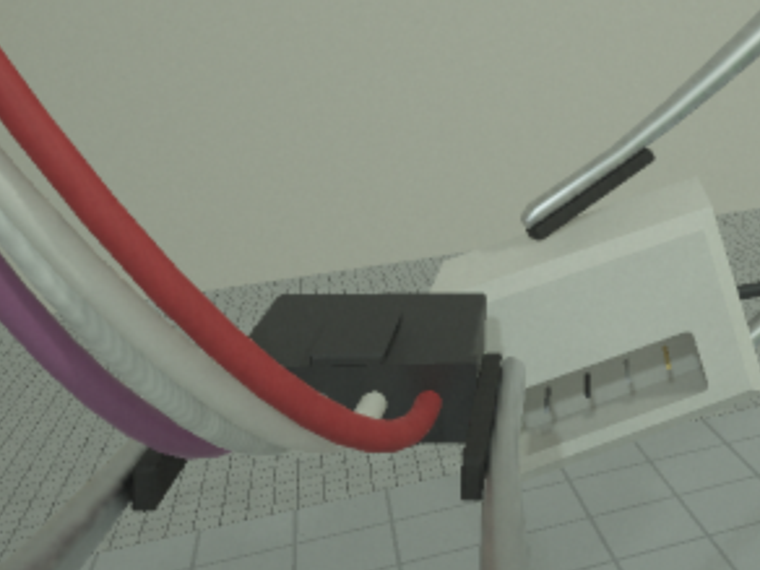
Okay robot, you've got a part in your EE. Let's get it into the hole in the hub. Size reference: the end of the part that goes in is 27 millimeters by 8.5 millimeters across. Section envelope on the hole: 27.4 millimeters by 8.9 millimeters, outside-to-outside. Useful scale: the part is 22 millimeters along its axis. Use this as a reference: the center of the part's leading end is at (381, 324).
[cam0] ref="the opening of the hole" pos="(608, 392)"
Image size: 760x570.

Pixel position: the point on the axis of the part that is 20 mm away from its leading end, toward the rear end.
(348, 397)
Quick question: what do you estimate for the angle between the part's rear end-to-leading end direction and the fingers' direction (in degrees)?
1 degree
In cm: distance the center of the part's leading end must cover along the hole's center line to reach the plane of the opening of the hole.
0.7 cm
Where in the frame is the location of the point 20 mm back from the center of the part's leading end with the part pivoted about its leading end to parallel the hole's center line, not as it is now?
(347, 386)
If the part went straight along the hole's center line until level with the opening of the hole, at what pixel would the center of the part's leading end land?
(391, 306)
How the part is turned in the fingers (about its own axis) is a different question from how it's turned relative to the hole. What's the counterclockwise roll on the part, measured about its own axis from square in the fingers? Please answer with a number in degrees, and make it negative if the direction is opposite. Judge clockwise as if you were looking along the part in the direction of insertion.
0
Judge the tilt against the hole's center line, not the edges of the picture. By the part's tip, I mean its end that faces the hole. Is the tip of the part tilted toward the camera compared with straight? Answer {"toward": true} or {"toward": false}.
{"toward": true}
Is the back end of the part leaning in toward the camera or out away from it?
away
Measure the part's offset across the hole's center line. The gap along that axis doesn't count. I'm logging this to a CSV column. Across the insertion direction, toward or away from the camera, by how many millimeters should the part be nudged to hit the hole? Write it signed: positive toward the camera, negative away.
-7
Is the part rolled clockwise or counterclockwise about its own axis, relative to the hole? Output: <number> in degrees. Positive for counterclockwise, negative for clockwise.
-19
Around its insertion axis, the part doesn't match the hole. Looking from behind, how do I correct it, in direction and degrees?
Counter-clockwise by 19°
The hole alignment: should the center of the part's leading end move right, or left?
Right
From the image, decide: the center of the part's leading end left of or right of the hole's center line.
Left
